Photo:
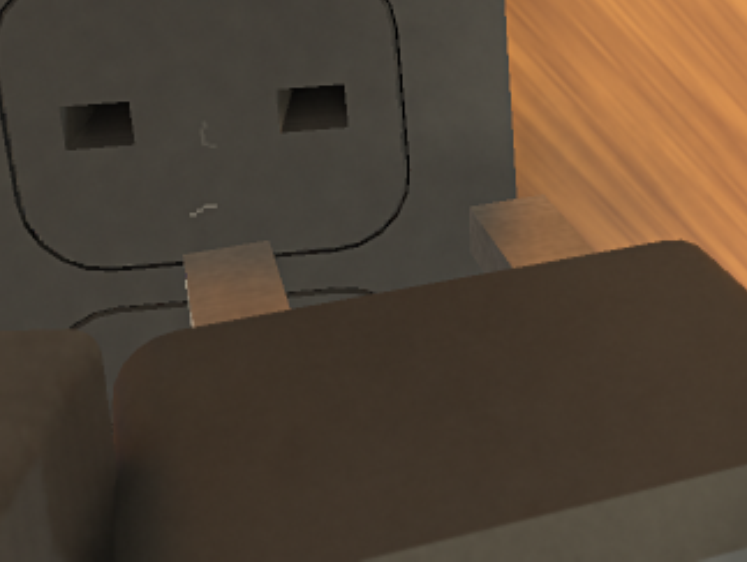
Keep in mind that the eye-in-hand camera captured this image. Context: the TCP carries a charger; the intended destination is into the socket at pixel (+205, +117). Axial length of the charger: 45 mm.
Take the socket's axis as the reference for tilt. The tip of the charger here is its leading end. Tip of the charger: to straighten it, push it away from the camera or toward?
Toward
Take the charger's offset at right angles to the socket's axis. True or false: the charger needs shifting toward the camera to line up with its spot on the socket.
False
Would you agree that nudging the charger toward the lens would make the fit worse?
Yes
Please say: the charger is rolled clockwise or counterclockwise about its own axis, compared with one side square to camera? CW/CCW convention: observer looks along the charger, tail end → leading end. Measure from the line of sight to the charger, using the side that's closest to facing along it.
clockwise
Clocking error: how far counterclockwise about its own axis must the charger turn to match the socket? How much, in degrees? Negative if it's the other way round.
+1.6
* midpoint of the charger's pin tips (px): (371, 244)
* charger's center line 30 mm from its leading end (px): (486, 477)
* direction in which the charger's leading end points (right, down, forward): [-0.30, -0.23, 0.93]
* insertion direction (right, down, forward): [-0.07, -0.25, 0.97]
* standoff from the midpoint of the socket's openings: 32.0 mm
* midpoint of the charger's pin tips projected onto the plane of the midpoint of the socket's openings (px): (381, 102)
